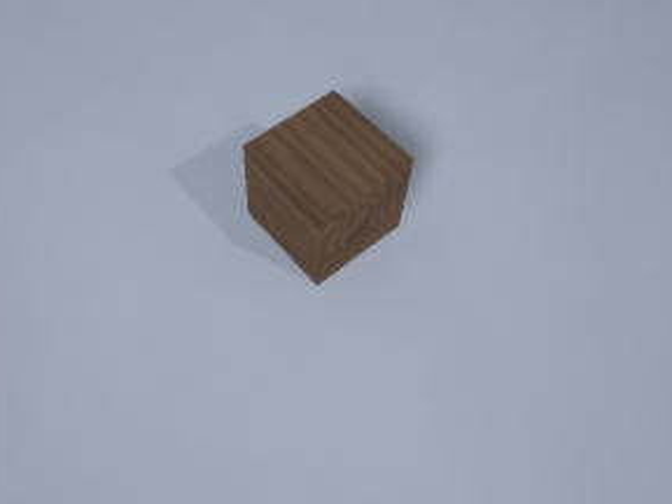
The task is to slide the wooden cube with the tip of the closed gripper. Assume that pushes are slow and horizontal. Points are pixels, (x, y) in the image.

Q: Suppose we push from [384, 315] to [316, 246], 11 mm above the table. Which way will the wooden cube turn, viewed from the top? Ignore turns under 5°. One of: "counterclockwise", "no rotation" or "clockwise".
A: clockwise
